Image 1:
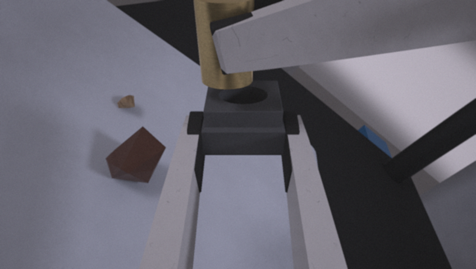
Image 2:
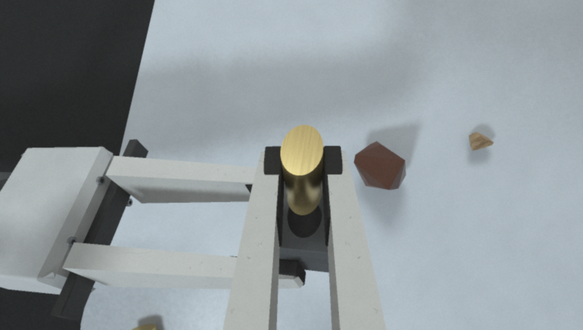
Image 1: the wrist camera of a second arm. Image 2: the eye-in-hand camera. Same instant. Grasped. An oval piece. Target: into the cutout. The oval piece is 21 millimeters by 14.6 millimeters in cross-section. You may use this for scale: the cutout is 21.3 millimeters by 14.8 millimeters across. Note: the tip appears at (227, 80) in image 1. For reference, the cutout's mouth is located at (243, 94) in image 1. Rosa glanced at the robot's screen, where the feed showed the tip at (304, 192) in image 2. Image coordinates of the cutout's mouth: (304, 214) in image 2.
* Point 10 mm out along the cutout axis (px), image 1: (243, 73)
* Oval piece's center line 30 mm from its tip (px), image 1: (224, 3)
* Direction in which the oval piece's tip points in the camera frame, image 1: [0.00, 0.78, 0.63]
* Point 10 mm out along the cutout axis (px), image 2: (304, 204)
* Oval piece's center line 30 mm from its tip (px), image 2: (302, 152)
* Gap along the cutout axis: 7.4 mm
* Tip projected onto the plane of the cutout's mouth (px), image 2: (304, 199)
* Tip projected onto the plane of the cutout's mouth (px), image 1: (227, 95)
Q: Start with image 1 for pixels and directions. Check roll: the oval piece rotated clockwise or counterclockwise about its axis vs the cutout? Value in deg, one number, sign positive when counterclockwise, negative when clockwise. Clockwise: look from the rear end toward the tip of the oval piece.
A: -1.0
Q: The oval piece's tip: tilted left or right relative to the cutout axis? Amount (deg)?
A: 0.0°
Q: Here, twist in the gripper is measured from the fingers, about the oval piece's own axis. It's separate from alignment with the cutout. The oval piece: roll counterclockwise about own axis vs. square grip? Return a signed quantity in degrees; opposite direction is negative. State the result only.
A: -8.1
